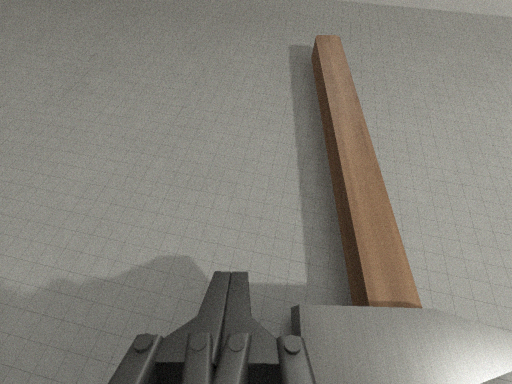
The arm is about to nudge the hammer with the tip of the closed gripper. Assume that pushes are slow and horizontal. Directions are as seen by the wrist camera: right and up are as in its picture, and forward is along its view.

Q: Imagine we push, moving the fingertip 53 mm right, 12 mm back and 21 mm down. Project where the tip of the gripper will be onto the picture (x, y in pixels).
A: (370, 363)

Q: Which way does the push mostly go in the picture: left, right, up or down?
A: right

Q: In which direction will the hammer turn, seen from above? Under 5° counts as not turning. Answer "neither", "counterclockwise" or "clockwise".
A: counterclockwise

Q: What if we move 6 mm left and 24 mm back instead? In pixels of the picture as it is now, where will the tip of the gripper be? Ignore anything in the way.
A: (204, 327)
